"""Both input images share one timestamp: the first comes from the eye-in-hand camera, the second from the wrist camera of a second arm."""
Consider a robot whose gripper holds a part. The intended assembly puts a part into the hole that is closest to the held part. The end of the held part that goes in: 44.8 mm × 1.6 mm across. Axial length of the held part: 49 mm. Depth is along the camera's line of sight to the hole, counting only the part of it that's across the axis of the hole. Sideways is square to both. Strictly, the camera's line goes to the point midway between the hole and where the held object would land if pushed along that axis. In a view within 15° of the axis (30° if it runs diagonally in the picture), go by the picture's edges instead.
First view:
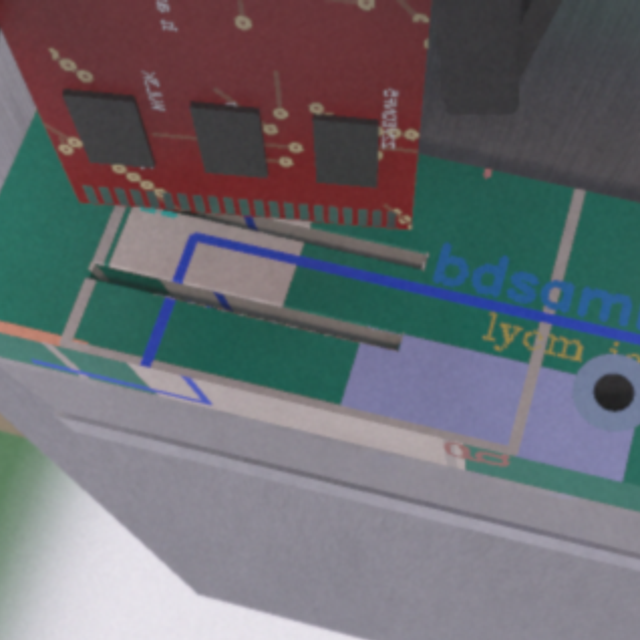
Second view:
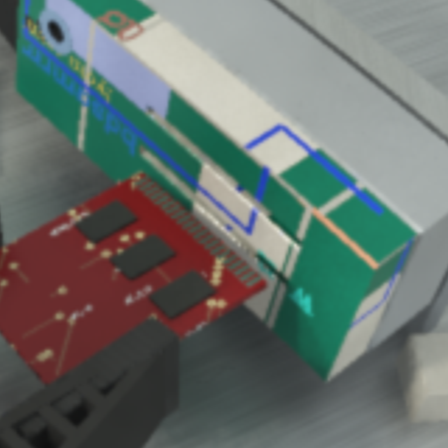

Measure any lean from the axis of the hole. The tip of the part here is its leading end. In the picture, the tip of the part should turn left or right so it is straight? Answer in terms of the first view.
right
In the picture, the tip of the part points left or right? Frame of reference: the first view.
left
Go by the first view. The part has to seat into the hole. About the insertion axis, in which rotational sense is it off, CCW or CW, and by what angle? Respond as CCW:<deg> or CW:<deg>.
CCW:14
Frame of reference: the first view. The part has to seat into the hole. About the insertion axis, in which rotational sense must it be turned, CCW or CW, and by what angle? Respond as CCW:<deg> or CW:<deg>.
CW:14
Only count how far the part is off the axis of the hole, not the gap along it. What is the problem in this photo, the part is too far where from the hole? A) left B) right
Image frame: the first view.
A
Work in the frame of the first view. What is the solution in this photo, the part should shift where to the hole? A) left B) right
B
